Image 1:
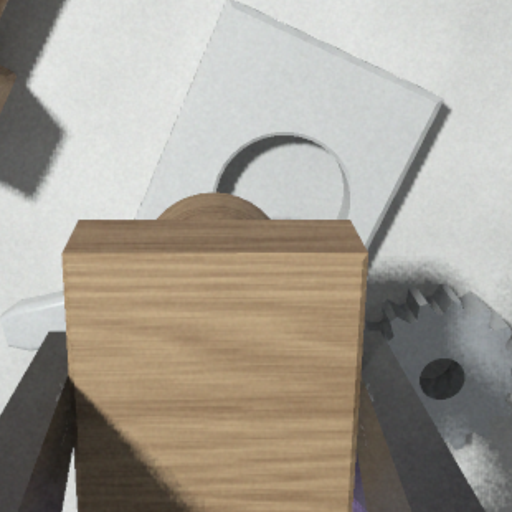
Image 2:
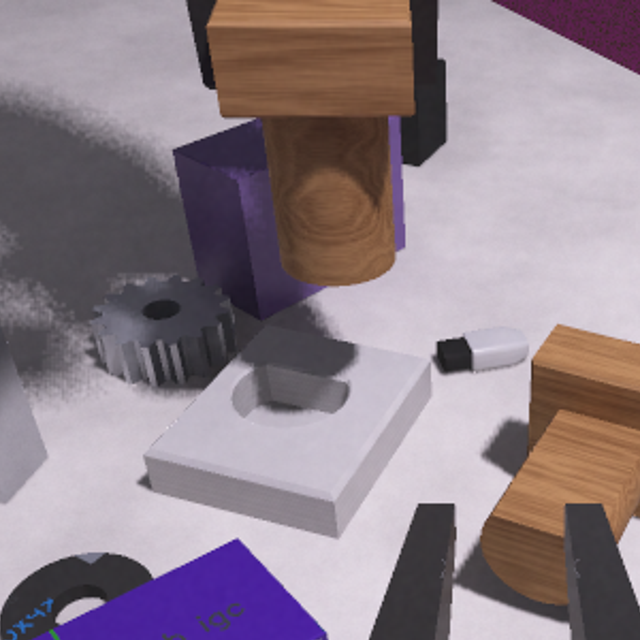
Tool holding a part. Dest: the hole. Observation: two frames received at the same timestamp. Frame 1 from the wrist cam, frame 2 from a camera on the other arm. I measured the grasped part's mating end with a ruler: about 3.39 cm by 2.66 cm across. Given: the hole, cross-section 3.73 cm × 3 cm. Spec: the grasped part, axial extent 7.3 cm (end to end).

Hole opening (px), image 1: (282, 204)
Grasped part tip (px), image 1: (213, 264)
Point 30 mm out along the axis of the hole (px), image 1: (291, 231)
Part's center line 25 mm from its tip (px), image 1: (213, 299)
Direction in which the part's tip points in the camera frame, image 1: [-0.01, -0.37, 0.93]
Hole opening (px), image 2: (290, 390)
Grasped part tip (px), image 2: (338, 258)
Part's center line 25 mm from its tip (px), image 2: (331, 176)
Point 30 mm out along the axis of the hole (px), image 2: (278, 309)
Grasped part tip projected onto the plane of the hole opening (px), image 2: (350, 380)
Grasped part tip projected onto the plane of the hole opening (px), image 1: (212, 219)
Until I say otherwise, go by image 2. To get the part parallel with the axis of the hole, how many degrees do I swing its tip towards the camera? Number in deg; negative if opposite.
-1
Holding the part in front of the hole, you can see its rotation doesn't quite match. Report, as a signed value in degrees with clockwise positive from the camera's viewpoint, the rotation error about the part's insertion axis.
-24 degrees
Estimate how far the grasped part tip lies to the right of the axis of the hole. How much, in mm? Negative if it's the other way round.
19.6
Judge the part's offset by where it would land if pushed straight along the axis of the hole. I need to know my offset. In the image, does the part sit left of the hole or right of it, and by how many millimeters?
Right of it, 19.6 mm
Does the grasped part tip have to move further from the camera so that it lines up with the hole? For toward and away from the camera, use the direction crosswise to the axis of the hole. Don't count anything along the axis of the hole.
No
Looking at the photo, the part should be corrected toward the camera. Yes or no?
Yes
